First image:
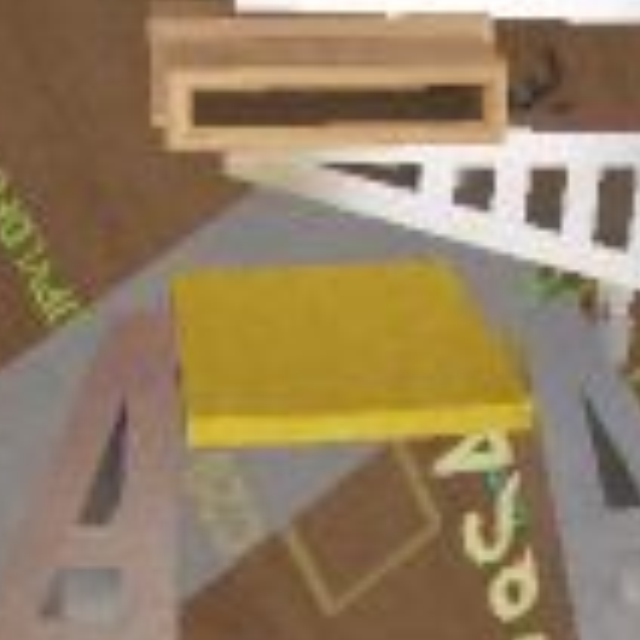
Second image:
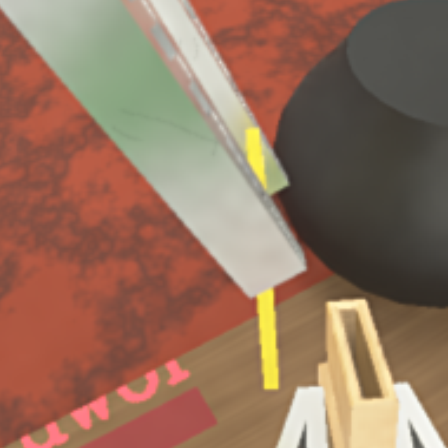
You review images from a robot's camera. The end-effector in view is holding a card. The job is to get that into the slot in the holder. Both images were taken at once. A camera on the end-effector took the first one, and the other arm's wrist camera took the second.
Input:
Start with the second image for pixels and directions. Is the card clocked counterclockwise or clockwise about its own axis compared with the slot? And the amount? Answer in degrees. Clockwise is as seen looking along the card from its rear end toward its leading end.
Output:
0 deg

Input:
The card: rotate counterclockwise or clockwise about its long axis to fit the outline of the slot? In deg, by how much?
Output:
0 deg

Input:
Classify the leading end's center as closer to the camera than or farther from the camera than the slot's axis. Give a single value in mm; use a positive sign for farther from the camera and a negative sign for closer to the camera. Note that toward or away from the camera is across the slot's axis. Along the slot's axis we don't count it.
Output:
1.2

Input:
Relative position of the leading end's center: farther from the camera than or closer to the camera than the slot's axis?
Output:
farther
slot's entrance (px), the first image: (338, 108)
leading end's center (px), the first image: (307, 277)
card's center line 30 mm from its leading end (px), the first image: (359, 415)
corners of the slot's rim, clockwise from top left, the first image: (188, 92), (486, 86), (485, 123), (189, 129)
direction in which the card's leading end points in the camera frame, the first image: [-0.04, -0.16, 0.99]
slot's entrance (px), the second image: (359, 346)
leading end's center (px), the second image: (267, 341)
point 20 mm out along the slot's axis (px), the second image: (361, 234)
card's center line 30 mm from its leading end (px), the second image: (255, 169)
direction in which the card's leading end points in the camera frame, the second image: [0.05, 0.86, 0.50]
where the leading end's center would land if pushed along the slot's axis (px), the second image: (267, 344)
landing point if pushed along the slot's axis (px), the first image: (307, 274)

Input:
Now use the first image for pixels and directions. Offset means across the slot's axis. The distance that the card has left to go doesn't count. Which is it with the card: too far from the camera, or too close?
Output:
Too far from the camera, 13.2 mm.

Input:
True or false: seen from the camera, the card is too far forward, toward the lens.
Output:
False
